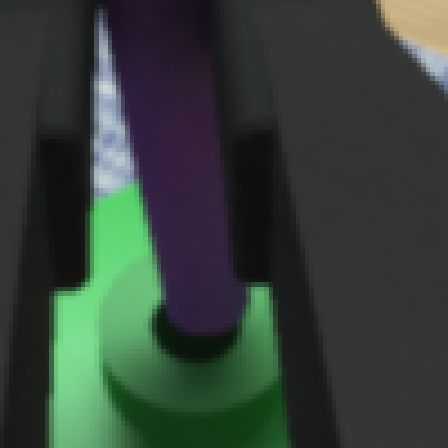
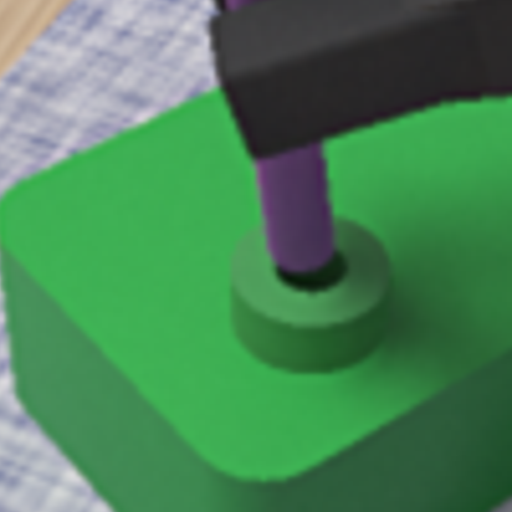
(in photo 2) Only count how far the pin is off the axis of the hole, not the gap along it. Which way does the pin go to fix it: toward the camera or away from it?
Toward the camera, 1.0 mm.
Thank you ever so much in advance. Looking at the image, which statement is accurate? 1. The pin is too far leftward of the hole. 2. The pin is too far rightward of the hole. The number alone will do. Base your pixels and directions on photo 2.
1
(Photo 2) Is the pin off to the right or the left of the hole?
It's off to the left.
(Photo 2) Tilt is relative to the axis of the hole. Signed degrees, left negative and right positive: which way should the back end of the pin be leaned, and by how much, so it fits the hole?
+6°
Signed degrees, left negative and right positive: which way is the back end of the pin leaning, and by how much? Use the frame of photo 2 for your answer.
-6°
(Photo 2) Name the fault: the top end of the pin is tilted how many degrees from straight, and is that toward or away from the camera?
7 degrees toward the camera
